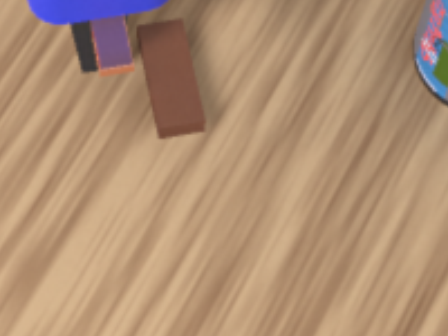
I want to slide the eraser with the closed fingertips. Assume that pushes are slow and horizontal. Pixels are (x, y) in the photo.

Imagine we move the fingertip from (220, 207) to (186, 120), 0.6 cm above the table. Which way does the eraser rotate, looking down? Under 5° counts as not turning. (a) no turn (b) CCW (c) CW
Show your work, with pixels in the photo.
In the photo, it goes mostly up.
The center of mass is at (170, 78).
The push's line passes through the center of mass.
Pushing up, through the center of mass, slides it with almost no turn.
Answer: a
